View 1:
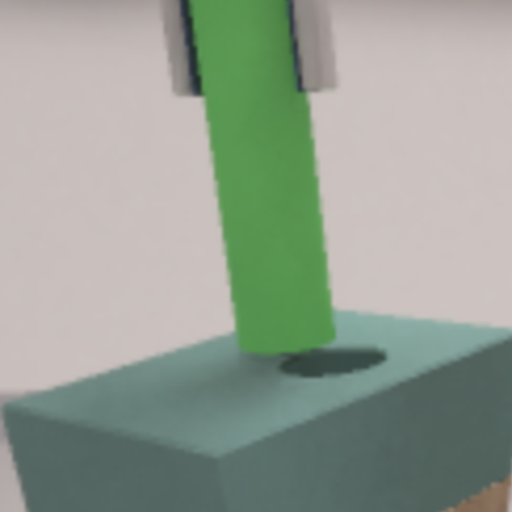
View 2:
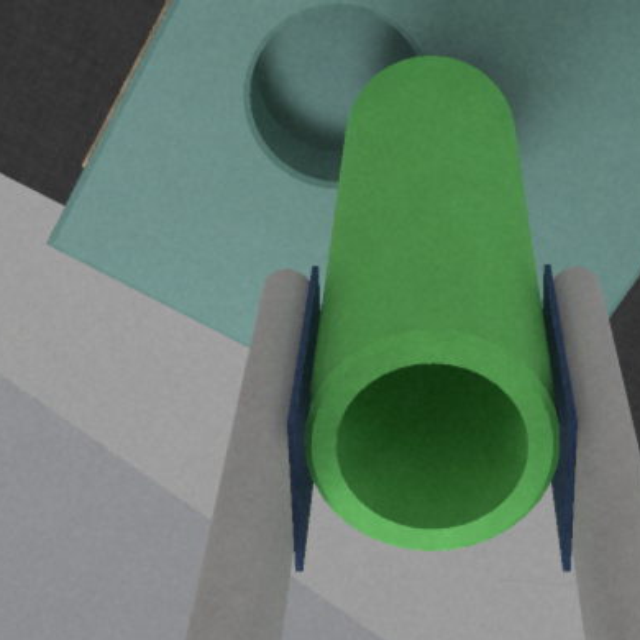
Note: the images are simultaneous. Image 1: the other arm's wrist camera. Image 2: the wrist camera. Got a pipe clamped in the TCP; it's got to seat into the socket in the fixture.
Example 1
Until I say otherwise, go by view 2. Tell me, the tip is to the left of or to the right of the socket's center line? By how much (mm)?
11.5 mm right
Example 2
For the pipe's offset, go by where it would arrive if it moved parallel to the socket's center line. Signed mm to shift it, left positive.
11.5 mm
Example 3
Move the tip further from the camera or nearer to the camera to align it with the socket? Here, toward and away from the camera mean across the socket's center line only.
Nearer
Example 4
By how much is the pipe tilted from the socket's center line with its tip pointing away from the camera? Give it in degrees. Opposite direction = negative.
-1
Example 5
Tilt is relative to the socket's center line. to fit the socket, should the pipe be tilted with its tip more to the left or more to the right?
left
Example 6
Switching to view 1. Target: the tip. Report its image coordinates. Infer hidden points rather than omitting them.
(287, 341)
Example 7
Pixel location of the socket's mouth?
(335, 360)
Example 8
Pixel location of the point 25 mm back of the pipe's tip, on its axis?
(273, 228)
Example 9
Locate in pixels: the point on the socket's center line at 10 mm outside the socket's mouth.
(328, 316)
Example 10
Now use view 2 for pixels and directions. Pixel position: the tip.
(430, 138)
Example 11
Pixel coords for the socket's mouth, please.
(338, 99)
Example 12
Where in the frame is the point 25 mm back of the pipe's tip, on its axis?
(430, 213)
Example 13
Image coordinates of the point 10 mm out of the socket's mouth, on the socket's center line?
(336, 122)
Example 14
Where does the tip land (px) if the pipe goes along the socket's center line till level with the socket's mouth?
(429, 129)
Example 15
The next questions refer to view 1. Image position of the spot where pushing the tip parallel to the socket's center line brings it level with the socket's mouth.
(290, 358)
